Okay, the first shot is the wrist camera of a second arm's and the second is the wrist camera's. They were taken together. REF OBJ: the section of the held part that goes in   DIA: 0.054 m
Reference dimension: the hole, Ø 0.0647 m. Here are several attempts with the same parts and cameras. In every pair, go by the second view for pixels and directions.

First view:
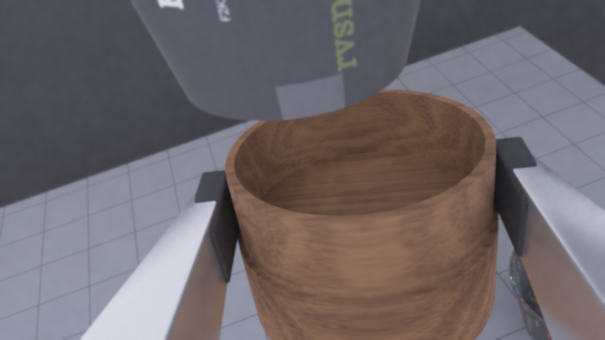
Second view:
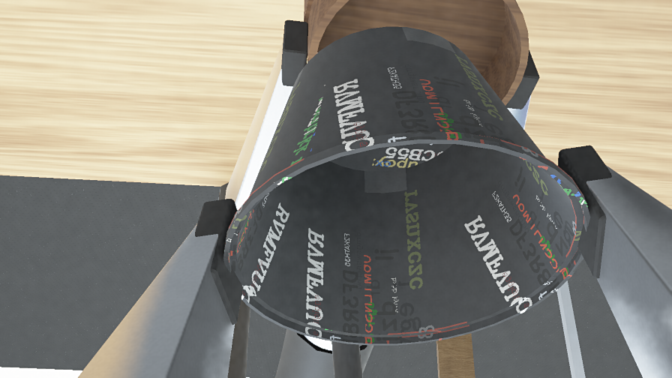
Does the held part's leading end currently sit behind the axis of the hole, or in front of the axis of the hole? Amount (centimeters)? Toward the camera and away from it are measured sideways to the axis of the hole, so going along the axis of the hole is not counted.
in front, 0.53 cm
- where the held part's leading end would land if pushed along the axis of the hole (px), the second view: [378, 63]
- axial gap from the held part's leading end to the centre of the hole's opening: 2.28 cm

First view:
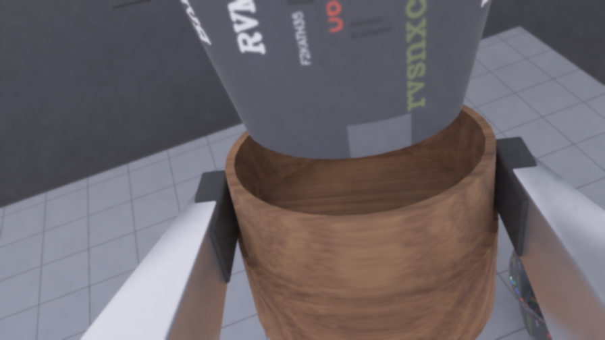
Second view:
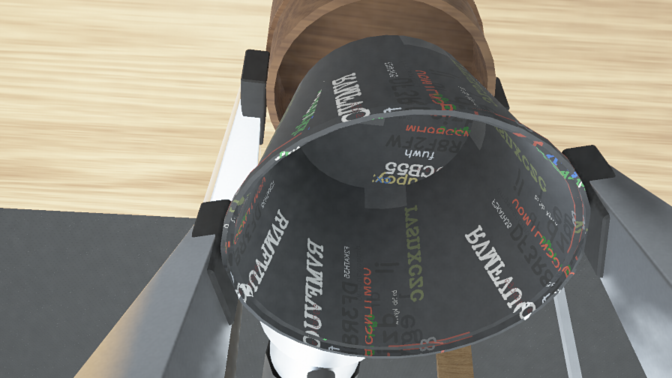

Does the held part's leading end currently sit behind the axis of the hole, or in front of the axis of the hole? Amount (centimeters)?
0.00 cm
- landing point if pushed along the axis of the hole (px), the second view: [380, 99]
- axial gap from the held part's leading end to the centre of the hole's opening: 1.08 cm

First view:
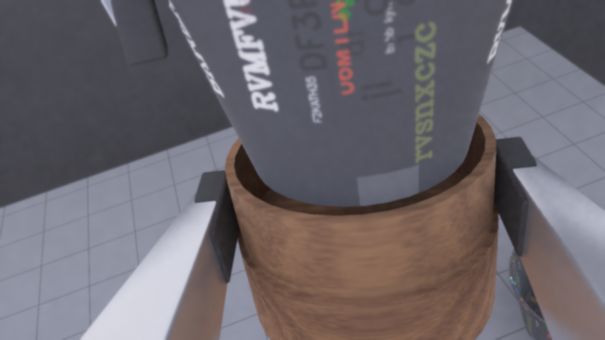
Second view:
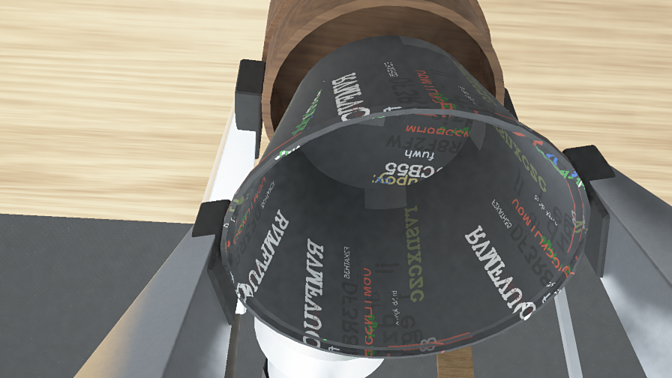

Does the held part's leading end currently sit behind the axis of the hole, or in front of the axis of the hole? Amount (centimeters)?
behind, 0.27 cm
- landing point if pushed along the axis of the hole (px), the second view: [383, 120]
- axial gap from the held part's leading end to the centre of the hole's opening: 0.02 cm

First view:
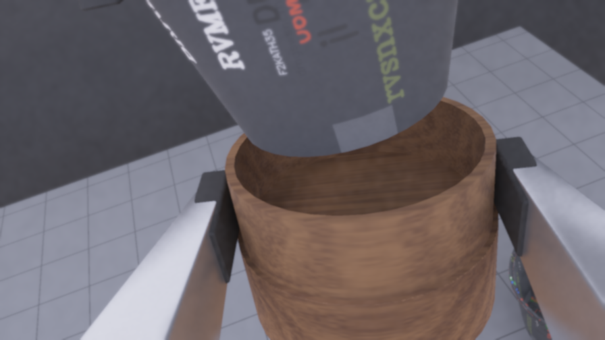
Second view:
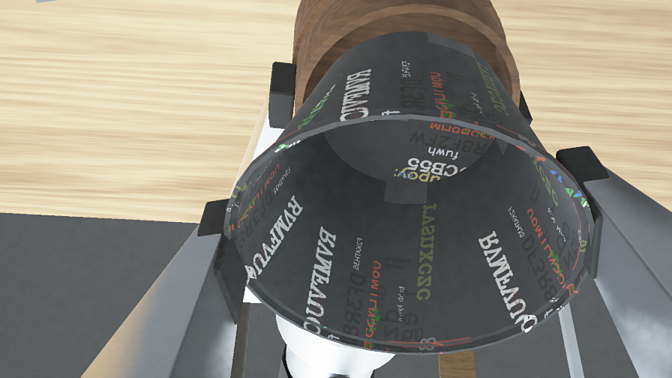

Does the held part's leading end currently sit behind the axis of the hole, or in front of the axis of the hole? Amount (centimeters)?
in front, 0.61 cm
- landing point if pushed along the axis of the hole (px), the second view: [404, 95]
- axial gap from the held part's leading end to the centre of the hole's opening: 1.09 cm

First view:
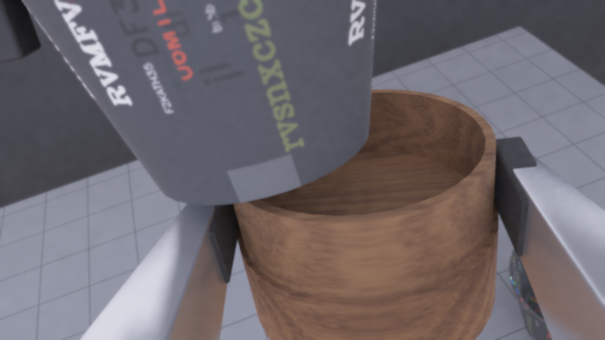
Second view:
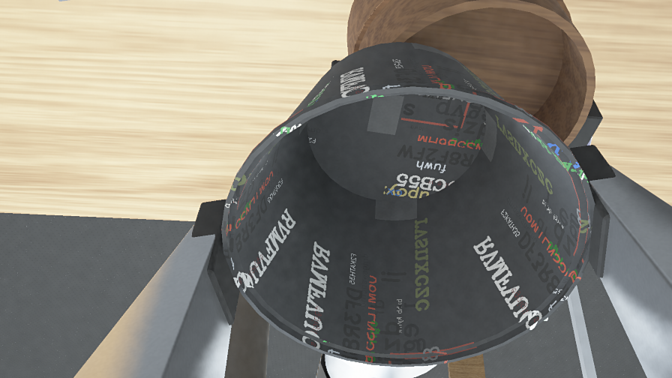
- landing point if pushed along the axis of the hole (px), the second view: [394, 120]
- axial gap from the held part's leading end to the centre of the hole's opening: 0.44 cm

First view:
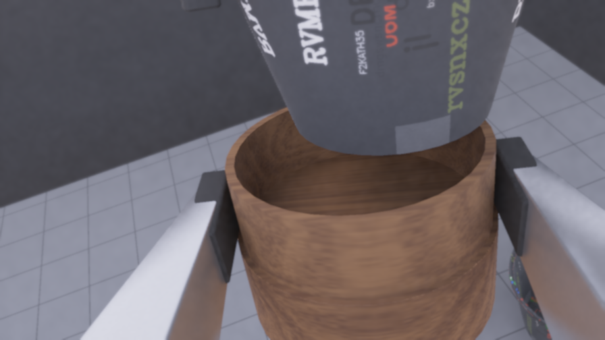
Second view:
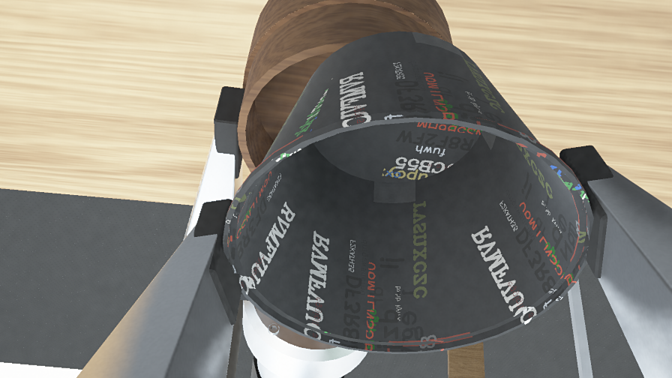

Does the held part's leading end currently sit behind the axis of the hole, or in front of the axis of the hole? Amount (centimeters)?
in front, 1.17 cm
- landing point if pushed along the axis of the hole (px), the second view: [394, 110]
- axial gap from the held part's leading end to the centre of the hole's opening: 0.23 cm
